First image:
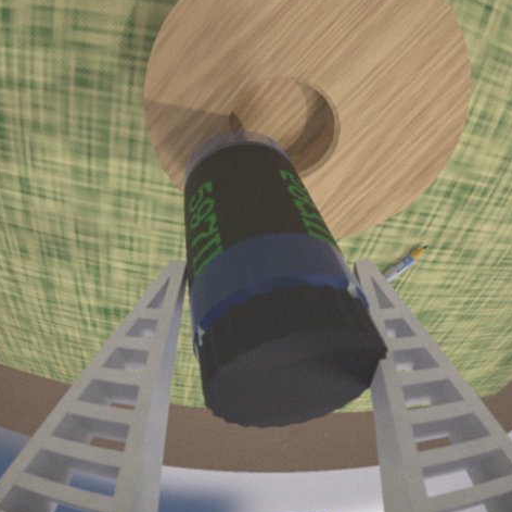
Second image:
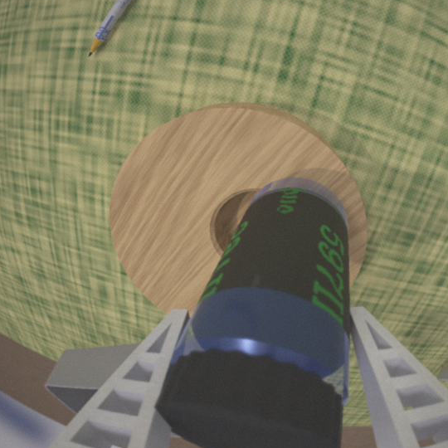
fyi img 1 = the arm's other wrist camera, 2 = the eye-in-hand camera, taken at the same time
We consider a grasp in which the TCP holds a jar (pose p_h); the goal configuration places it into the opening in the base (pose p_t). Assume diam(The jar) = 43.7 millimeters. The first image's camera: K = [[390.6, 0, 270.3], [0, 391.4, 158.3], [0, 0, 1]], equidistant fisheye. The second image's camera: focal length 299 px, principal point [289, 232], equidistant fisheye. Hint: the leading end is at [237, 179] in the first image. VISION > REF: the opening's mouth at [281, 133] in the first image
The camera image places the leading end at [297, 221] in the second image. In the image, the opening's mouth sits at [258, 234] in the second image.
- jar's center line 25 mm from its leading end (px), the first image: [247, 214]
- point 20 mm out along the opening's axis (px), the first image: [286, 157]
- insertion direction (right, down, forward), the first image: [-0.06, -0.51, 0.86]
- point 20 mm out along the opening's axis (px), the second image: [254, 257]
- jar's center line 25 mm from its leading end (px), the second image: [289, 256]
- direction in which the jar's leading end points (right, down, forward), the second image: [0.14, -0.54, 0.83]
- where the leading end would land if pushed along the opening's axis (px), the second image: [296, 210]
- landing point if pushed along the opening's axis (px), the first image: [238, 163]

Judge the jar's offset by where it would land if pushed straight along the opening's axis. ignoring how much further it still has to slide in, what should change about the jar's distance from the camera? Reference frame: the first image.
make it closer

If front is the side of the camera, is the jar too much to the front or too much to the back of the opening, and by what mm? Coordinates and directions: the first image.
Too much to the back, 13 mm.

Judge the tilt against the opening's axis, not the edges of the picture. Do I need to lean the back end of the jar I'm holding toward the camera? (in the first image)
No.

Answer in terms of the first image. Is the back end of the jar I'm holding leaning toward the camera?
Yes.

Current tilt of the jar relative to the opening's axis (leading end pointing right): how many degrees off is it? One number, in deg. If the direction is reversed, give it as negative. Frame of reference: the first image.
-9

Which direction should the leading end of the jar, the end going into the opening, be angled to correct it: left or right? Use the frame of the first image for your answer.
right

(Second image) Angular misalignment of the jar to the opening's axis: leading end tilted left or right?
right
